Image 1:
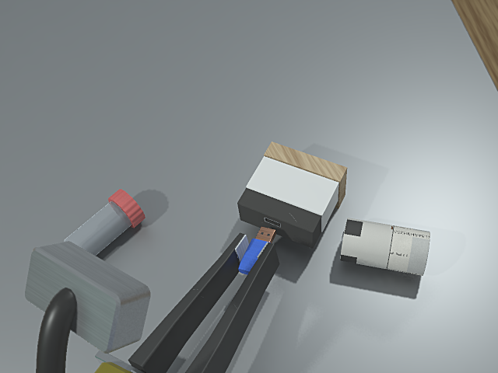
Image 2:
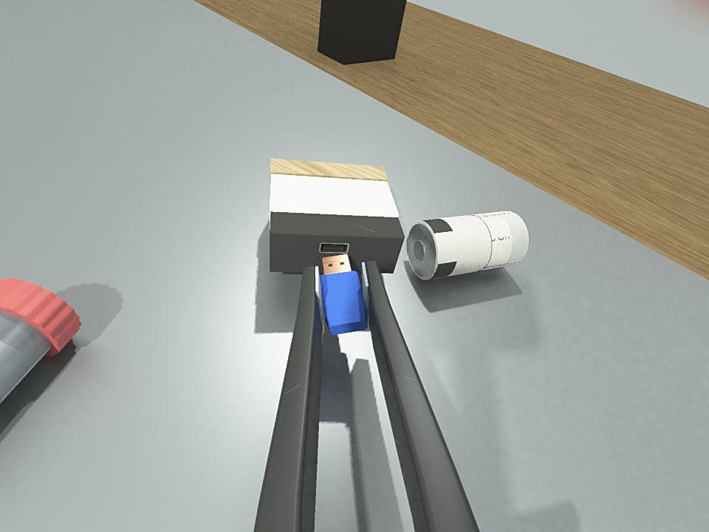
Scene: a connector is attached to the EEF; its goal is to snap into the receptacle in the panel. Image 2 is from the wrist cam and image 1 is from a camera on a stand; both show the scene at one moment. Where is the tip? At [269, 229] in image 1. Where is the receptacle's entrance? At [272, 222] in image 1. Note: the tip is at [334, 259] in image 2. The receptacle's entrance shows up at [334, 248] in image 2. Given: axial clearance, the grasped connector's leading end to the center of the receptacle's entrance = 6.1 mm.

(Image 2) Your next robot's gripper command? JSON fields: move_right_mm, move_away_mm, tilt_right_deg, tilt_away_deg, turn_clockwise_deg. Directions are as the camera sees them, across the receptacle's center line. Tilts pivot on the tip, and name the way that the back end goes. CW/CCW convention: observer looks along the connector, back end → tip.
{"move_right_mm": 0.3, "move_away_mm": -1.3, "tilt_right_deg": -3, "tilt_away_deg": 0, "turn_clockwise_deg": 11}
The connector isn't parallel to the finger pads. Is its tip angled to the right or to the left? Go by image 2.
Left
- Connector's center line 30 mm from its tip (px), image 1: [252, 262]
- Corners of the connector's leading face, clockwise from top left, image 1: [261, 226], [275, 229], [276, 233], [262, 229]
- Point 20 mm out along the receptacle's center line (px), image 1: [260, 243]
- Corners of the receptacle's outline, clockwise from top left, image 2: [321, 243], [348, 244], [346, 252], [320, 251]
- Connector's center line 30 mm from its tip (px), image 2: [345, 310]
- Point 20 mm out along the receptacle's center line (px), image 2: [338, 279]
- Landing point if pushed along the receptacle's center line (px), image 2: [333, 250]
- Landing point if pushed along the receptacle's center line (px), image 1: [272, 223]
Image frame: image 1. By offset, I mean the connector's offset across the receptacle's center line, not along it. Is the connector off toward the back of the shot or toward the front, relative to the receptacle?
Toward the back
